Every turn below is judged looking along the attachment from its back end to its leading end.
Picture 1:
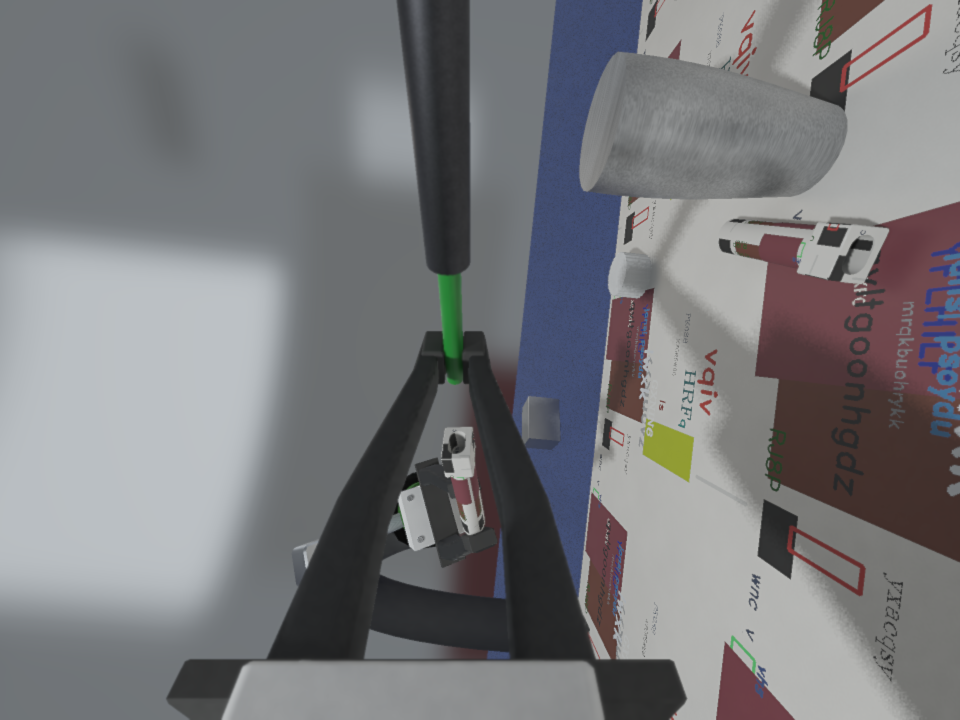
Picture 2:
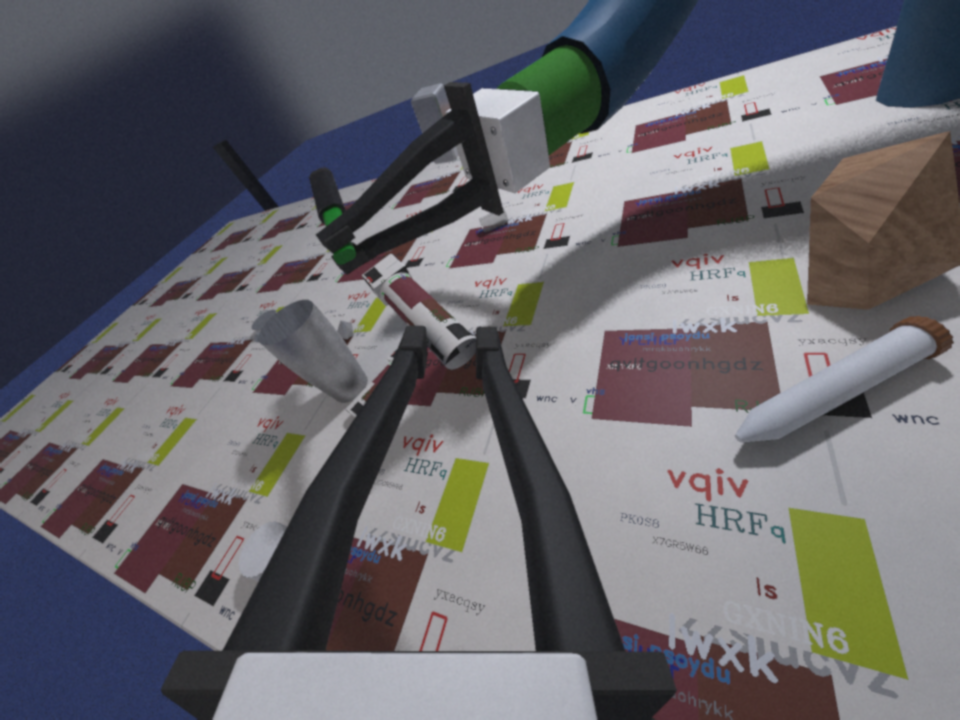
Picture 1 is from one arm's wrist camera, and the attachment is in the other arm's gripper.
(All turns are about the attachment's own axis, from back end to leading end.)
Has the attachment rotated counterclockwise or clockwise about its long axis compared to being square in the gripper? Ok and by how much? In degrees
20.3° counterclockwise
